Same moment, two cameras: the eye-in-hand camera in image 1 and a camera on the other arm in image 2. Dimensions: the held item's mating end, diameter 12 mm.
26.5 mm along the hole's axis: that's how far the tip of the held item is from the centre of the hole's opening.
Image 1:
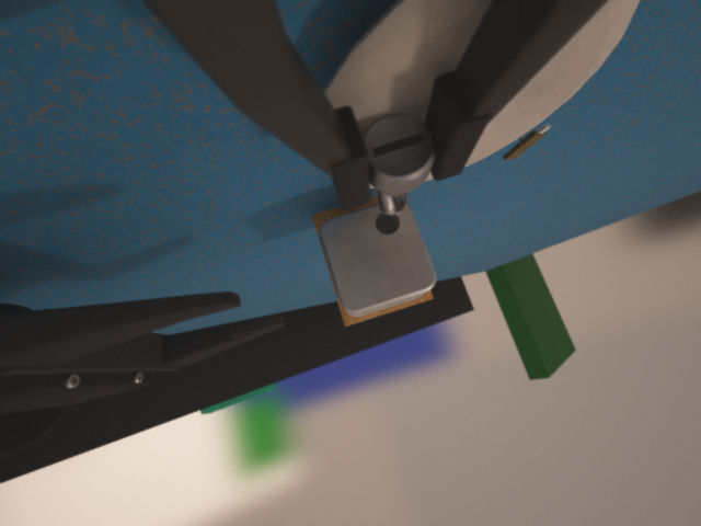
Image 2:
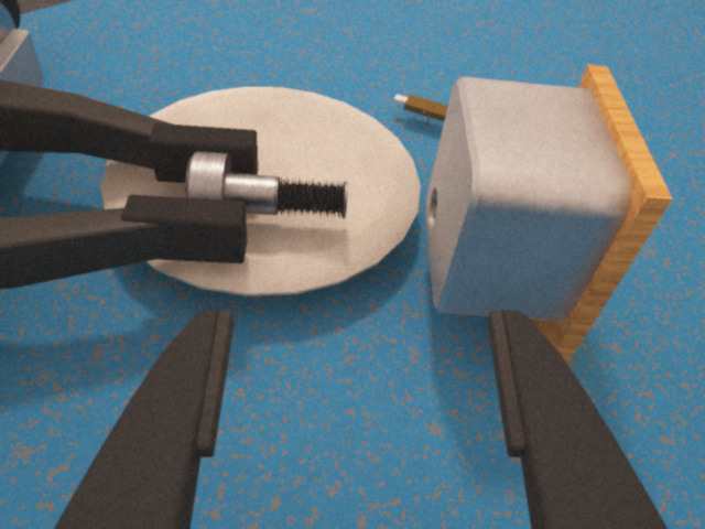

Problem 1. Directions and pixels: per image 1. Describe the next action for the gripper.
It's lined up and straight, so slide it straight in.
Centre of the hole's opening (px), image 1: (387, 222)
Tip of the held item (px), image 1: (391, 203)
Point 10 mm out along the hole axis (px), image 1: (388, 215)
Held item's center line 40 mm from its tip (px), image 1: (397, 154)
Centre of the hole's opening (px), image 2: (433, 207)
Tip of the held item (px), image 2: (346, 200)
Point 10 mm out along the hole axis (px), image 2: (400, 204)
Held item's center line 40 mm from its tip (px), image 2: (211, 191)
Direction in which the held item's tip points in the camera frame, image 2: [1.00, 0.05, 0.08]
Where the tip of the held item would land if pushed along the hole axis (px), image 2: (433, 207)
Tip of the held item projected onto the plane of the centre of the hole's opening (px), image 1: (387, 223)
